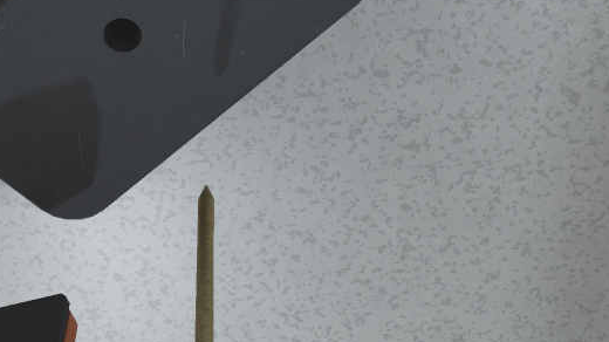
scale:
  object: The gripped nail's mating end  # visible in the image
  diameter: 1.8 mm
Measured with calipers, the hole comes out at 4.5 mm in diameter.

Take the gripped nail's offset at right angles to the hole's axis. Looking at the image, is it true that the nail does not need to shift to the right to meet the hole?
Yes

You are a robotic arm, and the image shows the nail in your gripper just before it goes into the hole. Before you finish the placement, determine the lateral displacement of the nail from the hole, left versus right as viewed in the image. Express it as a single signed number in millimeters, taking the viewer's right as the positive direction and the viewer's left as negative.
+11.1 mm

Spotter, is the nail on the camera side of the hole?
No

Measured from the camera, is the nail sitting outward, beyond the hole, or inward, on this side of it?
Outward
